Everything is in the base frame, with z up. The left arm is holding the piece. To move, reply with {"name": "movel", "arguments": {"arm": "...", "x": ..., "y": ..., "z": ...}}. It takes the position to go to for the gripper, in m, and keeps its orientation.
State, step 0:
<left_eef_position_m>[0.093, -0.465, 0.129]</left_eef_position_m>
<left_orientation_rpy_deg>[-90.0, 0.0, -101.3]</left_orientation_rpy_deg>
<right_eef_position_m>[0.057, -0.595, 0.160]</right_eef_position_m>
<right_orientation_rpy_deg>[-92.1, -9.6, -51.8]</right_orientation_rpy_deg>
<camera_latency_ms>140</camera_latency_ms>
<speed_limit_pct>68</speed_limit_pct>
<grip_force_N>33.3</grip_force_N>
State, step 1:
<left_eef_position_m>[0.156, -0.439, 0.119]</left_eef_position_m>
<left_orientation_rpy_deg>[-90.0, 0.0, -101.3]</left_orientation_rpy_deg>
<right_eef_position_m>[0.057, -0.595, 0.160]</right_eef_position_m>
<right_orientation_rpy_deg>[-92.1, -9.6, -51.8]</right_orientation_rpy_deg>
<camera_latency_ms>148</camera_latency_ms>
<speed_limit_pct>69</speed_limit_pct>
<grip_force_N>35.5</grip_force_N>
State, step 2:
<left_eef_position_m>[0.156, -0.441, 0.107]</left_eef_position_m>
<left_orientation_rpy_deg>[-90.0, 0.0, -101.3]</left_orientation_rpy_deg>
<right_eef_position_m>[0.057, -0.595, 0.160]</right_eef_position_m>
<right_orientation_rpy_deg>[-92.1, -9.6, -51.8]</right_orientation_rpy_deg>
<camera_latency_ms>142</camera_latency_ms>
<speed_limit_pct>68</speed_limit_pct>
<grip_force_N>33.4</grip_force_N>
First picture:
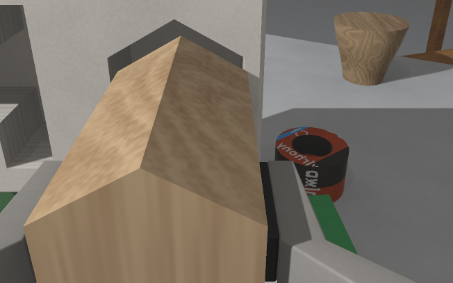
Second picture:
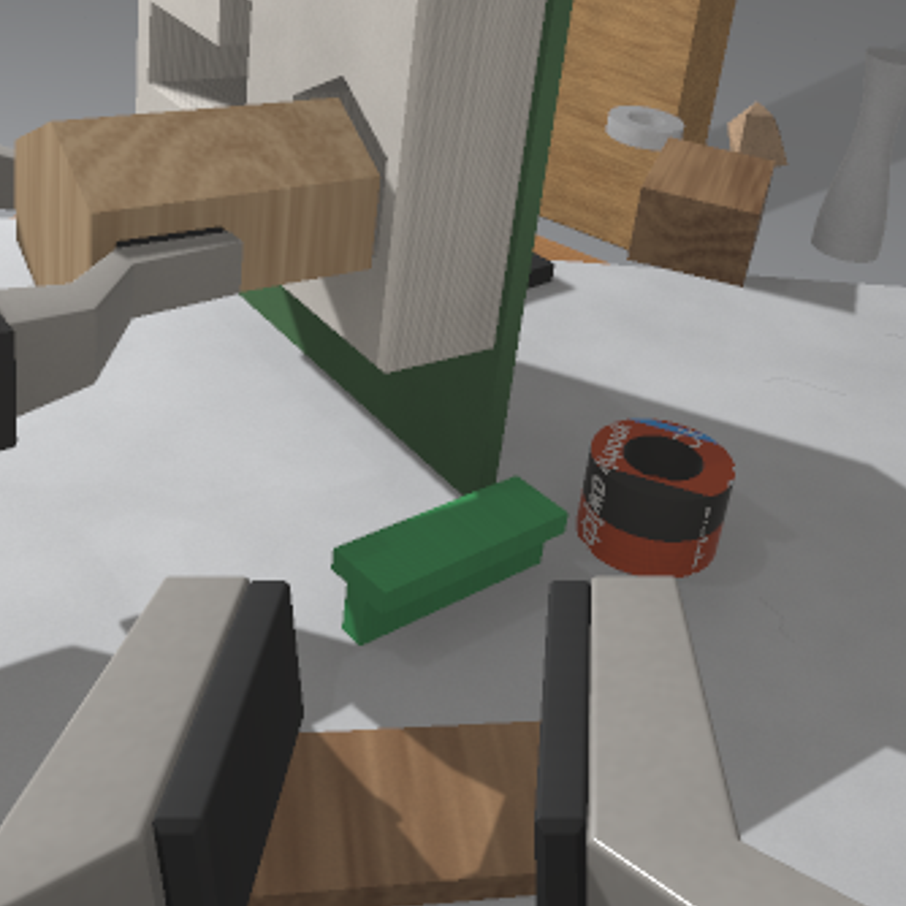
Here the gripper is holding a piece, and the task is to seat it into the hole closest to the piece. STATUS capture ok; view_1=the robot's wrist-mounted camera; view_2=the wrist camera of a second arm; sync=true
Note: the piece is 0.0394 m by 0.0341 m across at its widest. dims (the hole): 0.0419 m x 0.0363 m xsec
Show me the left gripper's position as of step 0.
[0.093, -0.465, 0.129]

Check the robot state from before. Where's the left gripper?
[0.156, -0.441, 0.107]
